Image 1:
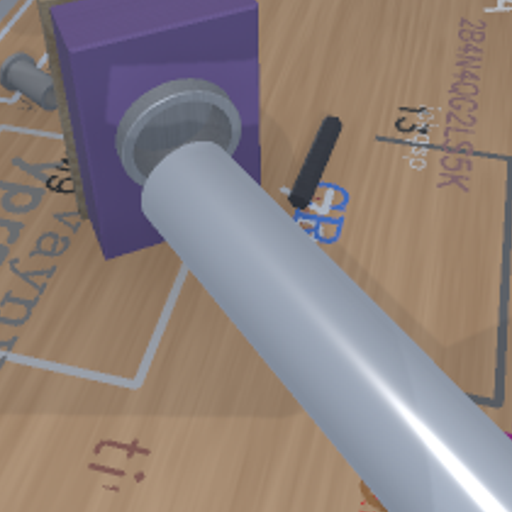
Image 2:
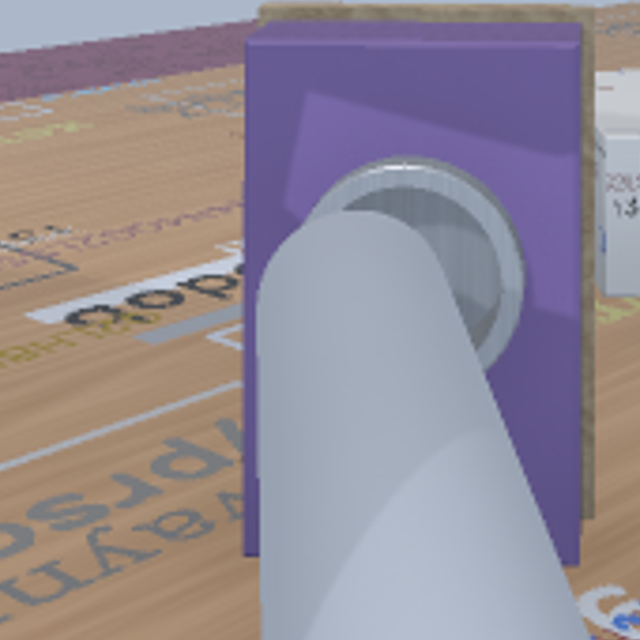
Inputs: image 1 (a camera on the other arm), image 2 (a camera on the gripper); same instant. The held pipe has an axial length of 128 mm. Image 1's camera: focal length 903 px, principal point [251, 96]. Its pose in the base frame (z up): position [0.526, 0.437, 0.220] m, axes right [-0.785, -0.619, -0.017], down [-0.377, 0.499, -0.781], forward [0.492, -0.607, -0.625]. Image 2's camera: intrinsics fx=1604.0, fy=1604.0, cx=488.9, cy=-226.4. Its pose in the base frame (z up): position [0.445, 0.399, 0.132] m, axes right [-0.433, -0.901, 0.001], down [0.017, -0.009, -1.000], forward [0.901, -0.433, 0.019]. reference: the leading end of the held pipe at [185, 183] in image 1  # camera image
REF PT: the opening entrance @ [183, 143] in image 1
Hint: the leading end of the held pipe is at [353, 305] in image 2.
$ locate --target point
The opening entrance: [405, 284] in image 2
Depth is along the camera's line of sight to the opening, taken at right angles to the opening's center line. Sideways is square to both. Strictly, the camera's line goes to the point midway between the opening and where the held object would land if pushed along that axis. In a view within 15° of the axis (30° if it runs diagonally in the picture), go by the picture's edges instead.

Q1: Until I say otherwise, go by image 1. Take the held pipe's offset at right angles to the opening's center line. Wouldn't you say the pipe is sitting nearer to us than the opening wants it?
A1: Yes

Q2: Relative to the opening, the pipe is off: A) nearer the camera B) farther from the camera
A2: A

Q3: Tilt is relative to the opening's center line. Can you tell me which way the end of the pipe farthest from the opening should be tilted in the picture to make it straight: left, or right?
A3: Left

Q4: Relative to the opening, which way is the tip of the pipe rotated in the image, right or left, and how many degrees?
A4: Left, 11 degrees

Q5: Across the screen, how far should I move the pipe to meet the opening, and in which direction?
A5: 4 mm to the right

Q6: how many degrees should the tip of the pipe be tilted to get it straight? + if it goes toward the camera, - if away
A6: -4°

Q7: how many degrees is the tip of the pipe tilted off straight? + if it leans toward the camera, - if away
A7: +4°
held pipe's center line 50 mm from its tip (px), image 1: [313, 324]
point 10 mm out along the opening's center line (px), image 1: [196, 168]
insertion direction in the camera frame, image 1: [-0.38, -0.57, 0.73]
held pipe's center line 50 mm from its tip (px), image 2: [386, 473]
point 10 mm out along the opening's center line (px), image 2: [396, 307]
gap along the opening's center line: 16 mm
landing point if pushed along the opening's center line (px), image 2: [369, 269]
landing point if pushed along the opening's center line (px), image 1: [164, 143]
